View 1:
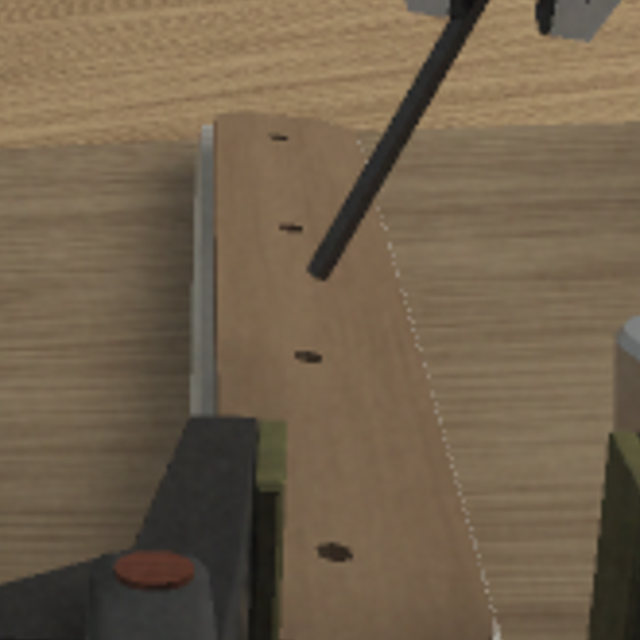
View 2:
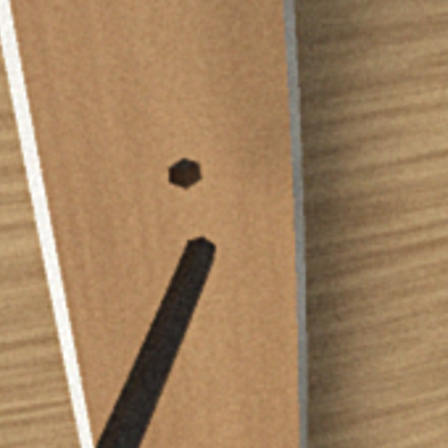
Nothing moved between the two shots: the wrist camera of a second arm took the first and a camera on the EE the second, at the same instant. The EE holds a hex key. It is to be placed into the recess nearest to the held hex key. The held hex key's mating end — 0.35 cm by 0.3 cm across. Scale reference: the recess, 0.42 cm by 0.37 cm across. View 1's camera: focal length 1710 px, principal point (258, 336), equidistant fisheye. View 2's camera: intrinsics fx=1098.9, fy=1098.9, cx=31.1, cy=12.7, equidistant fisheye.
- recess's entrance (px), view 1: (308, 356)
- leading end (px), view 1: (316, 274)
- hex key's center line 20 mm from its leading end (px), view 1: (390, 146)
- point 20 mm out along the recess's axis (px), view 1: (329, 211)
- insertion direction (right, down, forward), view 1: [-0.13, 0.92, 0.38]
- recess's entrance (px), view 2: (185, 173)
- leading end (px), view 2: (201, 248)
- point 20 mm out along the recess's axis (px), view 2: (209, 289)
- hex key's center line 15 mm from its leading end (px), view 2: (166, 334)
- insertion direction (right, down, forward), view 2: [0.00, -0.43, 0.90]
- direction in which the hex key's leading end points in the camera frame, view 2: [0.34, -0.34, 0.87]
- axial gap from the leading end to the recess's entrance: 11 mm
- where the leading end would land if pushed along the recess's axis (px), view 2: (189, 190)
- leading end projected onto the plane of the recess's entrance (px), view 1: (305, 349)

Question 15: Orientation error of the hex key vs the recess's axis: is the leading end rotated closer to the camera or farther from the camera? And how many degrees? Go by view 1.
5° farther

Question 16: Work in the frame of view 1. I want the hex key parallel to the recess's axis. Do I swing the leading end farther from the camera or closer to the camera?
closer

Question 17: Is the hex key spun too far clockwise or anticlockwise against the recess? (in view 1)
clockwise

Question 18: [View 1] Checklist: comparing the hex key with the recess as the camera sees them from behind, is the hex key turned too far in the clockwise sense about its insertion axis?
Yes

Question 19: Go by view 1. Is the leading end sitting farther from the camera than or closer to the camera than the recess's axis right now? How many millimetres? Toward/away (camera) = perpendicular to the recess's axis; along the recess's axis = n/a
2 mm farther

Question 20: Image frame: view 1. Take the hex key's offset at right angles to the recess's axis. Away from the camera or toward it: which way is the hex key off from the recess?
away

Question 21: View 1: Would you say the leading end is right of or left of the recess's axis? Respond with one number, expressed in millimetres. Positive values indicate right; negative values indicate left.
-1
